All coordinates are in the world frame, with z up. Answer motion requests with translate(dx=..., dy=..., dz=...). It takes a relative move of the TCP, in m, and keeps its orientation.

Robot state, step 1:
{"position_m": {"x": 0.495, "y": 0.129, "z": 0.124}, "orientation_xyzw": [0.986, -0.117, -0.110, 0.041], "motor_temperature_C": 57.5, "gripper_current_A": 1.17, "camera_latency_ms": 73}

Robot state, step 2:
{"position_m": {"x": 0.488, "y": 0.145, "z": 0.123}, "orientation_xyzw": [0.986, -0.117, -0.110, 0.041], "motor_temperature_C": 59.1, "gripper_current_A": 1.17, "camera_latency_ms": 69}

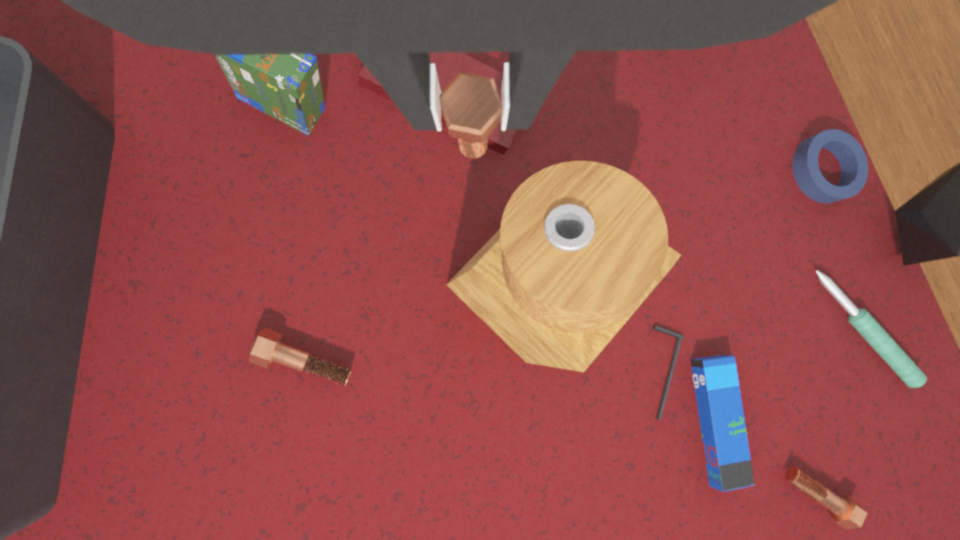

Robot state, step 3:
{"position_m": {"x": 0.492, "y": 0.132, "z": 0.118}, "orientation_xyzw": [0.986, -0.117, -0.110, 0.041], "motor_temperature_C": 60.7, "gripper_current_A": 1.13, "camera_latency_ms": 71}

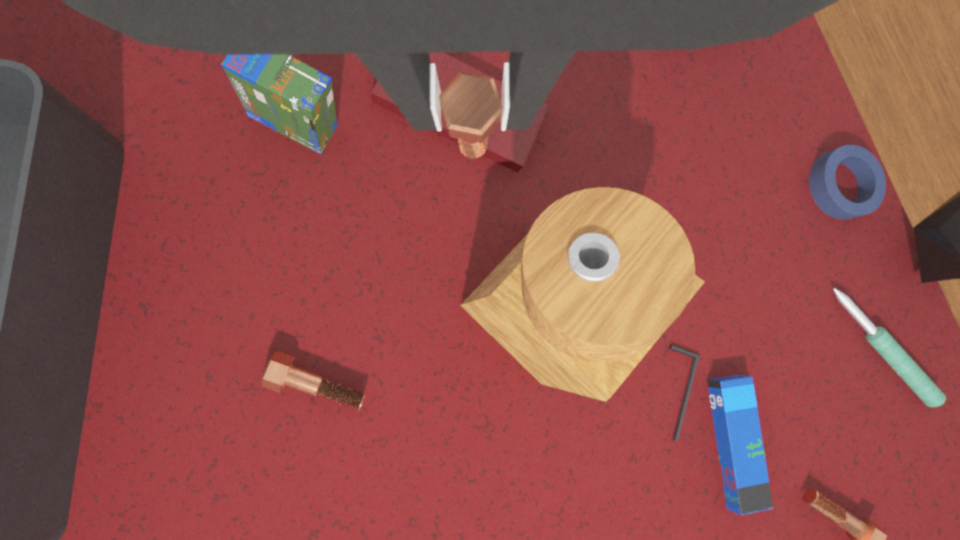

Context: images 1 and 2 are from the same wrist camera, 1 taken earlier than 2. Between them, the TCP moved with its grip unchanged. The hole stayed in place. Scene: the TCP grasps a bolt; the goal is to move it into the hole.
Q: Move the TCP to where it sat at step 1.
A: translate(dx=0.003, dy=-0.003, dz=0.006)
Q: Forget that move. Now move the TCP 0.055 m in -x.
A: translate(dx=-0.055, dy=0.000, dz=0.000)
